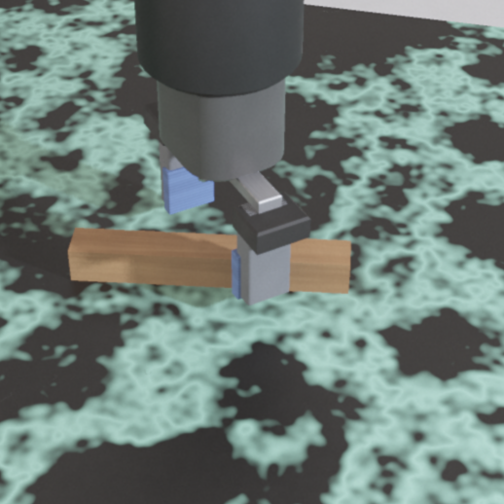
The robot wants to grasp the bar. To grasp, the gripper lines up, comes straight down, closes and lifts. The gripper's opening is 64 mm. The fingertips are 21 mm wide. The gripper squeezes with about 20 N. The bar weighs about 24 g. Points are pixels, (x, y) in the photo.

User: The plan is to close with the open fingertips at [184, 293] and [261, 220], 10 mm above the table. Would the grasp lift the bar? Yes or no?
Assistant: Yes
